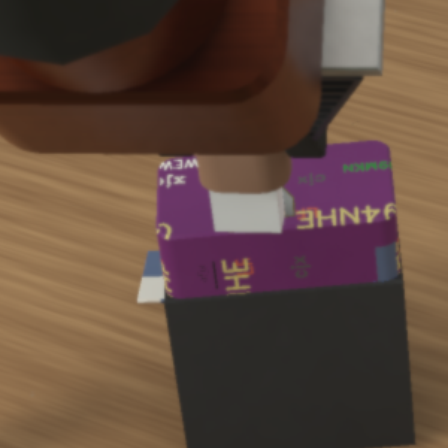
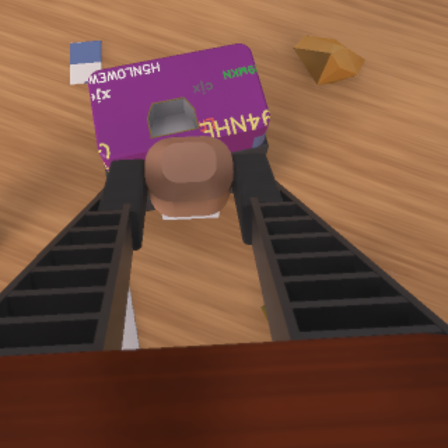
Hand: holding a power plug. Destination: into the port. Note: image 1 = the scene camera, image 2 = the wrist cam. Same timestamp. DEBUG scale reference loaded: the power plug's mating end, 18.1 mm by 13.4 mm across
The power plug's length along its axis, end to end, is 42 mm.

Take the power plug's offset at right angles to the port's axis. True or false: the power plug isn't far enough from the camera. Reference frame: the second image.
True

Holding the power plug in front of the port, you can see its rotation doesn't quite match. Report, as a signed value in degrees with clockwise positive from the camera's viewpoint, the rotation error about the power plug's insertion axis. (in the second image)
+9 degrees

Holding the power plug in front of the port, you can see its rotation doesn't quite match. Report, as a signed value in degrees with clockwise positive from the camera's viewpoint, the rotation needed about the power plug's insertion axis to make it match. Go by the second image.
-9 degrees

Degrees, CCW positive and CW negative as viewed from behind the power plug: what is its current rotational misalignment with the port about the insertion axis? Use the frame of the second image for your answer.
-9°

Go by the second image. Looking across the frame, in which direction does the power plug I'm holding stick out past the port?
To the right.

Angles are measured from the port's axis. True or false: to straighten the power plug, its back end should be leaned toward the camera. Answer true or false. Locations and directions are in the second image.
false
